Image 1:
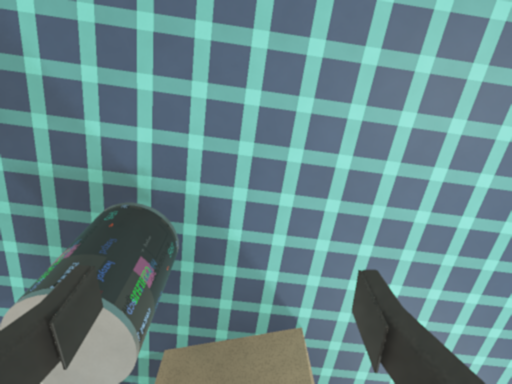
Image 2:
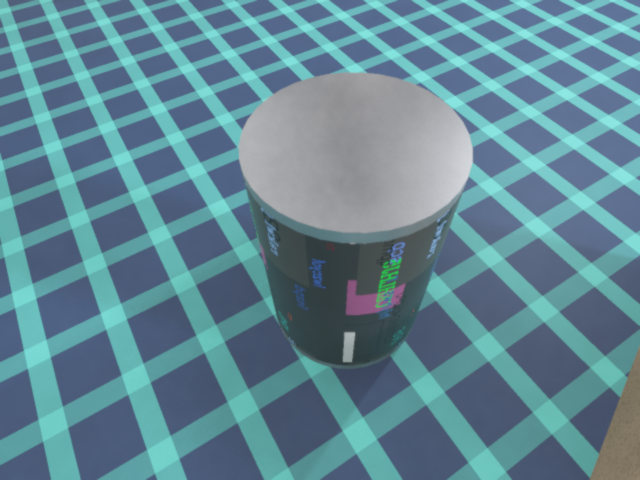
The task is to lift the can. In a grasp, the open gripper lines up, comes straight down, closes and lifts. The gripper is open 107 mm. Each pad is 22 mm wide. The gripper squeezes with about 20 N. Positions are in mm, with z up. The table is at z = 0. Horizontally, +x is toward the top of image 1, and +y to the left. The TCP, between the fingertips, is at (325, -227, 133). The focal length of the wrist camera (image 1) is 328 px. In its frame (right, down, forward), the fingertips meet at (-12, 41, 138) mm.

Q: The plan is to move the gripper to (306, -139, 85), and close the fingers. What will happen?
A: A finger catches its edge, and pushes it aside.
